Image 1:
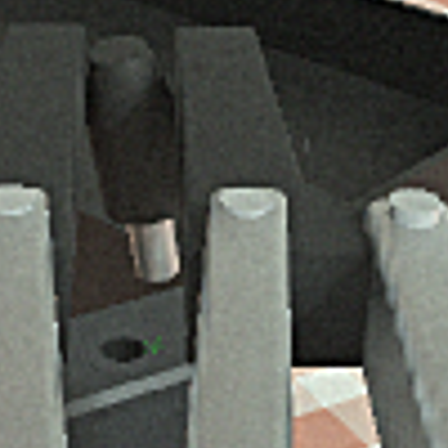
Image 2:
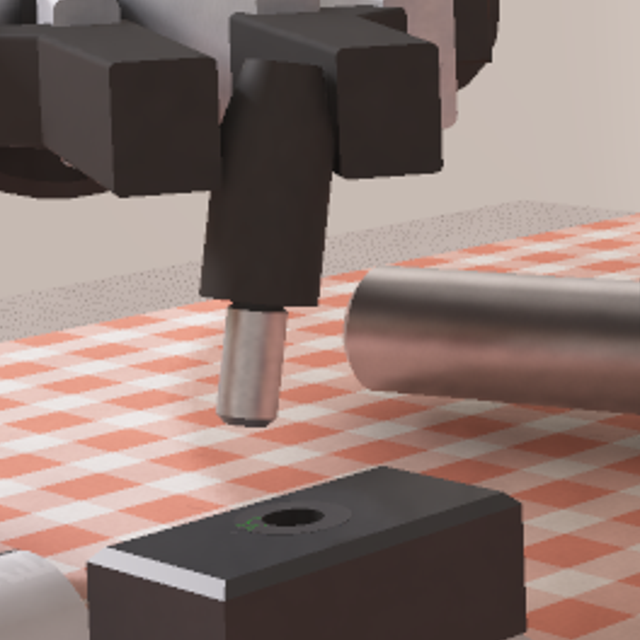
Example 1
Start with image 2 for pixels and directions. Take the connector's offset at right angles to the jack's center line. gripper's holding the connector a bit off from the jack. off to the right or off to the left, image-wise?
to the left
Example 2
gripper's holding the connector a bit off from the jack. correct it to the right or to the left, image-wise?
to the right
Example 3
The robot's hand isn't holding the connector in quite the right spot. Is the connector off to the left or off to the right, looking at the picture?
It's off to the left.
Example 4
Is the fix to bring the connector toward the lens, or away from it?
Away from the lens, 3 mm.
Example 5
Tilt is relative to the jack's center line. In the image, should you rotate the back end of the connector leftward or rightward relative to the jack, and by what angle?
Leftward, 8°
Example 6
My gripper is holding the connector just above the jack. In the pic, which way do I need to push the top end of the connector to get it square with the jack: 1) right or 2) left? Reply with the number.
2
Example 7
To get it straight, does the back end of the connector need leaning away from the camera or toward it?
Toward the camera
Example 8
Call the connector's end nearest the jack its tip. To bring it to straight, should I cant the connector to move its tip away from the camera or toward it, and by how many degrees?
Tip away from the camera, 7°
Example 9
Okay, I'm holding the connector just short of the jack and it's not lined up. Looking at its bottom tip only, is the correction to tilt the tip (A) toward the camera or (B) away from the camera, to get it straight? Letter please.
B
